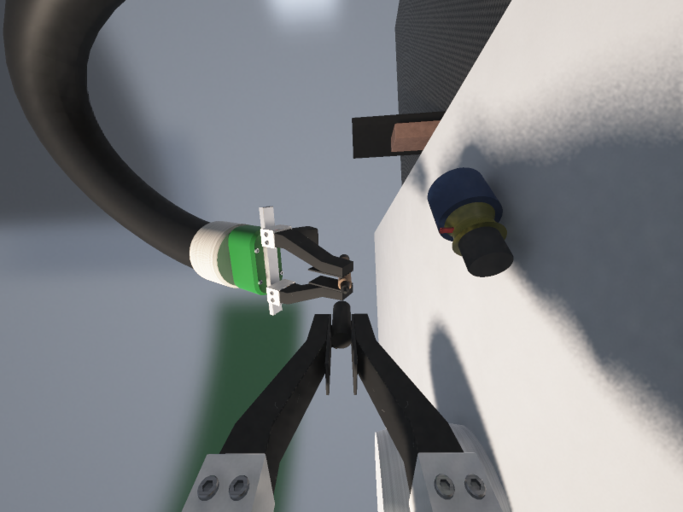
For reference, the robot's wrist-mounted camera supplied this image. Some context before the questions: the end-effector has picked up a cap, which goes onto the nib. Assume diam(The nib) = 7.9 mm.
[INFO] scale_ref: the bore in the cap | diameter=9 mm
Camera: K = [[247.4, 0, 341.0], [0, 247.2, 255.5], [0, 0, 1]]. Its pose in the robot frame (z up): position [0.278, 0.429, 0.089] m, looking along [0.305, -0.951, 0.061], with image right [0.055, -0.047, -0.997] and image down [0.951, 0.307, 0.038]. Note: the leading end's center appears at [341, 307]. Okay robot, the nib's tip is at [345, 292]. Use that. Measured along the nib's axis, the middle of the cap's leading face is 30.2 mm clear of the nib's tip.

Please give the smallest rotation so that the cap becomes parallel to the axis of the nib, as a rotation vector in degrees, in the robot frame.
[-1, 0, 7]
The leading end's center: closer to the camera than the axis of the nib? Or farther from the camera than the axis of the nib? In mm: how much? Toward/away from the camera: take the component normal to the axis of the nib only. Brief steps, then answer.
Leading end at [341, 307], nib at [345, 292]
Gap along the axis ≈ 30.2 mm
Pushed straight on, it lands at [341, 288]
Its miss has a component of 4.6 px closer to the camera
Scale that way ≈ 1.16 px/mm
Offset = 4.6 / 1.16 = 4.0 mm
=> closer, 4.0 mm
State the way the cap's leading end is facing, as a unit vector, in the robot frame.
[-0.12, -0.99, 0.02]
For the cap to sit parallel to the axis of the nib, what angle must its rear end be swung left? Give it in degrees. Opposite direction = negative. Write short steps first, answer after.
Leading end at [341, 307]
30 mm back along its center line: [341, 340]
If it were straight, that would be at [341, 335]
The difference has a component of 0.9 px left
At about 1.82 px/mm, that's 0.9 / 1.82 = 0.5 mm
Its rear end leans asin(0.5 / 30) = 1° that way, so its leading end points right
=> -1
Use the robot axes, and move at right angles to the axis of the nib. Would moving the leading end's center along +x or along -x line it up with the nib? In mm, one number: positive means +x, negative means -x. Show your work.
Move right ≈ 2.6 mm, along [0.04, -0.05, -1.00]
Move farther from the camera ≈ 3.9 mm, along [1.00, 0.00, 0.04]
x: 2.6 × 0.04 + 3.9 × 1.0 = 4.0 mm
=> +4.0
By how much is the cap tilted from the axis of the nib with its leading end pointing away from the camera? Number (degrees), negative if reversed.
-7
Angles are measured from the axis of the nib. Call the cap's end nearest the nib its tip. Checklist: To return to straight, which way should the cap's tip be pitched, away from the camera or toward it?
The tip should be pitched 7° away from the camera.
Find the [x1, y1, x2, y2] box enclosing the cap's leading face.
[333, 300, 350, 314]
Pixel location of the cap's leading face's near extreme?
[341, 300]
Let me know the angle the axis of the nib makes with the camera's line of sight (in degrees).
26°
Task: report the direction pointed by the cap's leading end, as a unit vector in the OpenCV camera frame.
[0.02, -0.42, 0.91]
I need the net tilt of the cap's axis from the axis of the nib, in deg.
7°
